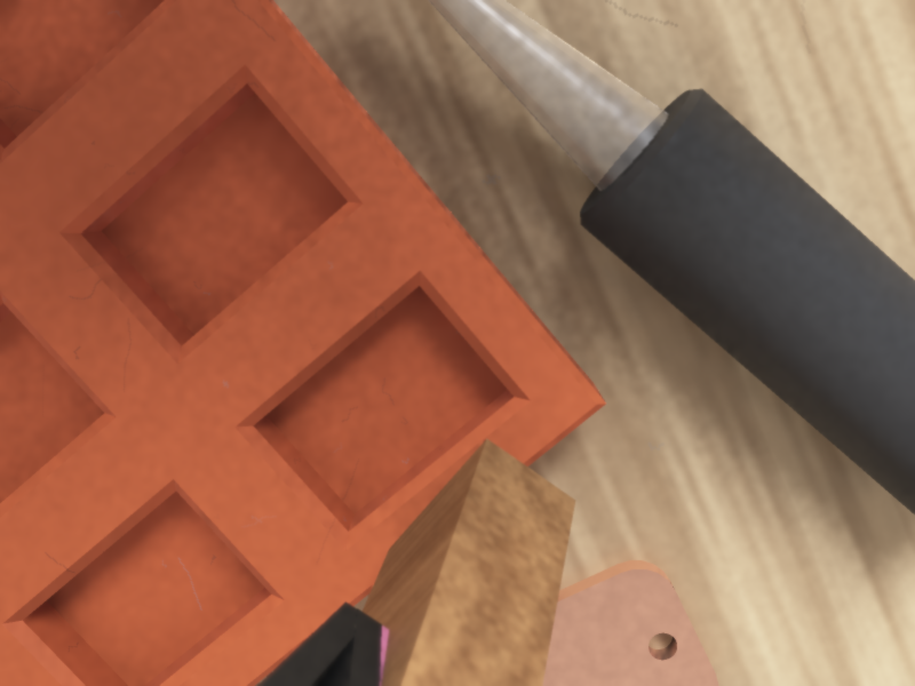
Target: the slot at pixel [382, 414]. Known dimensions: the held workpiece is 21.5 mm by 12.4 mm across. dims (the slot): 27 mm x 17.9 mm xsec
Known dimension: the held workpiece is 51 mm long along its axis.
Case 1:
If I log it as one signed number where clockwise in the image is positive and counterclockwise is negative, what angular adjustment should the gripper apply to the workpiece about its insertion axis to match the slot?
14°

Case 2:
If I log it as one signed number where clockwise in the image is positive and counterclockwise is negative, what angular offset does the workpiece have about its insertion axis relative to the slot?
-14°

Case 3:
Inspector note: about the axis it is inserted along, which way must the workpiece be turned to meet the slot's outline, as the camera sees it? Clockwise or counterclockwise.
clockwise

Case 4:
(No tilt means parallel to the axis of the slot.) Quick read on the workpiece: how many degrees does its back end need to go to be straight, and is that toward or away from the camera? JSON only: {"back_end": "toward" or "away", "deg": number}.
{"back_end": "toward", "deg": 20}

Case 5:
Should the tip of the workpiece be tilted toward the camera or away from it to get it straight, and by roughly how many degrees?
Away from the camera, 20°

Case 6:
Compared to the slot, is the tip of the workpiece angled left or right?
Right.

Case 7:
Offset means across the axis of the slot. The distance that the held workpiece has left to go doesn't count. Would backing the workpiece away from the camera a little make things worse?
Yes

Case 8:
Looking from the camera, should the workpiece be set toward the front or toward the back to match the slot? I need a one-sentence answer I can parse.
It should be set toward the front.

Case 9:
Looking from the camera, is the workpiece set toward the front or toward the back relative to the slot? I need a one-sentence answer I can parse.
It is set toward the back.

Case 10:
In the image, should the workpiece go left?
Yes

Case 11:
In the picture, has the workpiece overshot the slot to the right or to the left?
It has overshot to the right.
